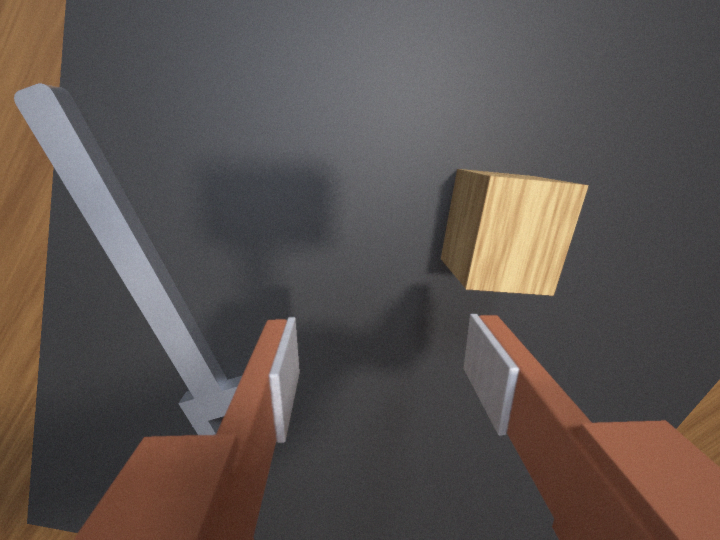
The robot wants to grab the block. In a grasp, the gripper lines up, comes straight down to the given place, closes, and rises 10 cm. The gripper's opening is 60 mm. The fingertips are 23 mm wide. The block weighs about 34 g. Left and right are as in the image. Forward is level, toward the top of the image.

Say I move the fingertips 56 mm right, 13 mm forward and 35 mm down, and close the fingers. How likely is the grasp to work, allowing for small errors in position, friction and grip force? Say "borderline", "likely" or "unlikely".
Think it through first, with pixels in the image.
Open fingertips: (433, 273) and (567, 271)
Their height above the table: 19 mm
Way in: clear.
The fingers overlap it by 19 mm from their tips.
Width at the pads: 35 mm
Once gripped, the pads press on it head-on.
Weight: about 34 g
Center of mass: (502, 228), 18 mm horizontally from the middle of where it's gripped
The pads can hold that.
Answer: likely

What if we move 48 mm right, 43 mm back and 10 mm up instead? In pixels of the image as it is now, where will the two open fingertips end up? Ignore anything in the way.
(431, 457) and (588, 451)

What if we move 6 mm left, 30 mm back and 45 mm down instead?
(302, 346) and (420, 343)

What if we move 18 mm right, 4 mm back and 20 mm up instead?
(350, 392) and (545, 387)

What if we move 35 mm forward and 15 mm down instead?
(297, 237) and (463, 235)

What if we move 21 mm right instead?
(356, 344) and (523, 340)
